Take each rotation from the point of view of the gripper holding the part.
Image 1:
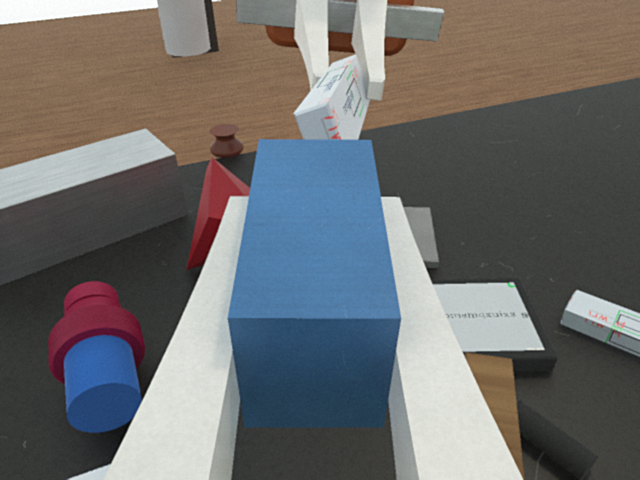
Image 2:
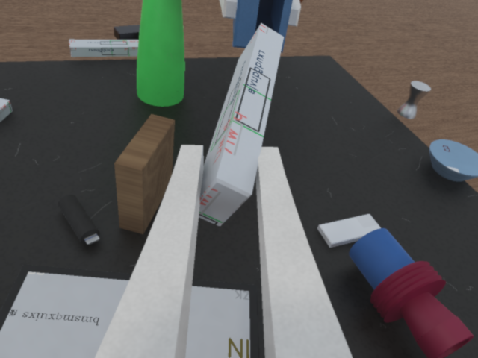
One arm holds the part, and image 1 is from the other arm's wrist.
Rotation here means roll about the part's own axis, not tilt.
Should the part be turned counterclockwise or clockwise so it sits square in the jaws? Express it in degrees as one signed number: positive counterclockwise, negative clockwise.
26
